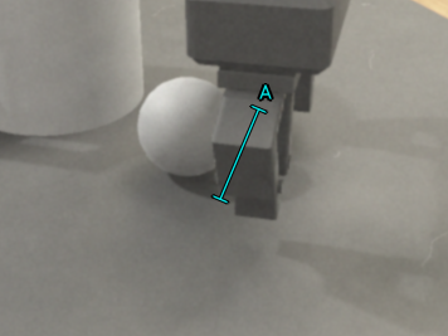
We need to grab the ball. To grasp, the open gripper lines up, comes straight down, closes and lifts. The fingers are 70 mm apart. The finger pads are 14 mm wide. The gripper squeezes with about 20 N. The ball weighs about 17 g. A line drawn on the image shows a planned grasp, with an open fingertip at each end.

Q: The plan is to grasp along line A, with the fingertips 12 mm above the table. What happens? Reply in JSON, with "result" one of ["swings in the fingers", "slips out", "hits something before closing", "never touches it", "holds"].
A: {"result": "slips out"}
